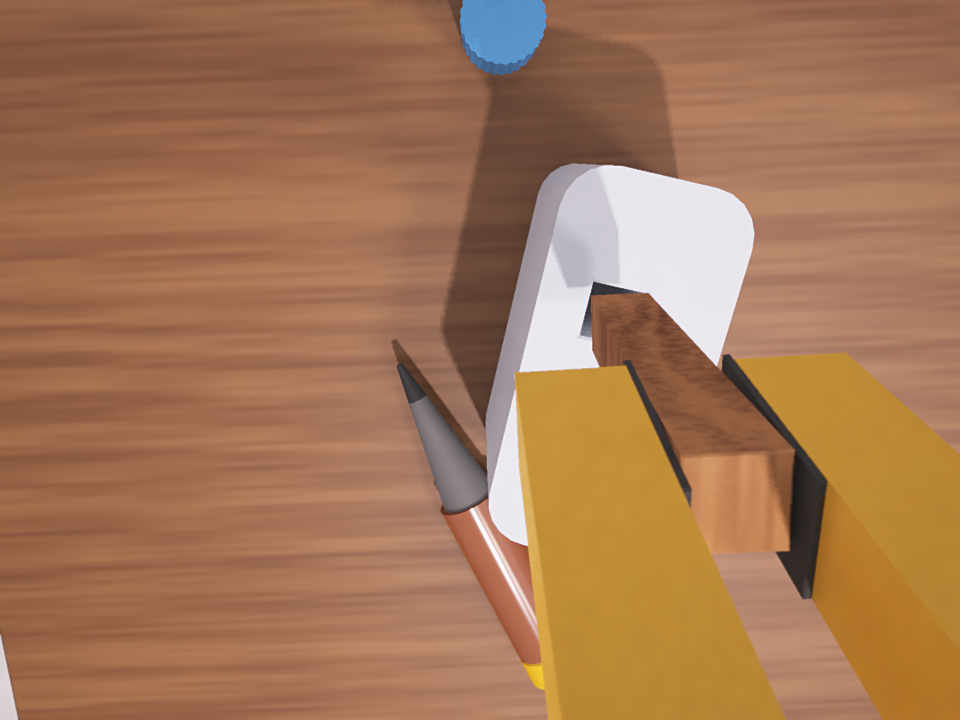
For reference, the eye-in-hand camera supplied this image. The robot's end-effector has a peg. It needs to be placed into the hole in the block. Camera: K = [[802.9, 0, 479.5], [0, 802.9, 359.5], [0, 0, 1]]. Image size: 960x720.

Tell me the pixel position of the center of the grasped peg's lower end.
[619, 321]
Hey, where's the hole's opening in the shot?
[613, 315]
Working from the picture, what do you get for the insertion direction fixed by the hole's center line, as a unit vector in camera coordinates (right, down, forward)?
[-0.01, -0.24, 0.97]
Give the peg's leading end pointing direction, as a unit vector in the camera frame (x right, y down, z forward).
[0.02, -0.27, 0.96]
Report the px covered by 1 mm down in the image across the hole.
4.7
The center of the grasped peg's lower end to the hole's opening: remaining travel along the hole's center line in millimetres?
Can't tell exactly when looking along the axis: about 1 to 19 mm. A side view would help.
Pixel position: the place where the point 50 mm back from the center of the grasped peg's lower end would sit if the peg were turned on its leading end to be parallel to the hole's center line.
[687, 397]
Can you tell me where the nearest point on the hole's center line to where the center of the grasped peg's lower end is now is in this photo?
[628, 331]
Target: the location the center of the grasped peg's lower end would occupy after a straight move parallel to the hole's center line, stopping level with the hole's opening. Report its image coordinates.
[605, 306]
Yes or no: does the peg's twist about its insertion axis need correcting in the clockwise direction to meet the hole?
Yes
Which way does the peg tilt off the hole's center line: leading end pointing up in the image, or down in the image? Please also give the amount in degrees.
up, 2°
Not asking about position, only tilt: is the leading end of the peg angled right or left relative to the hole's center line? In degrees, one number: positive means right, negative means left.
2
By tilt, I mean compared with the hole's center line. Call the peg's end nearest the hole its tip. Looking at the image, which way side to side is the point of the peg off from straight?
Right
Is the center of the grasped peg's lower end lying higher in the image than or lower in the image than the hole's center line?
higher
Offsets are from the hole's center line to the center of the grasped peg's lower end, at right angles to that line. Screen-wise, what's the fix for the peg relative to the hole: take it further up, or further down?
Take it further down on the screen.
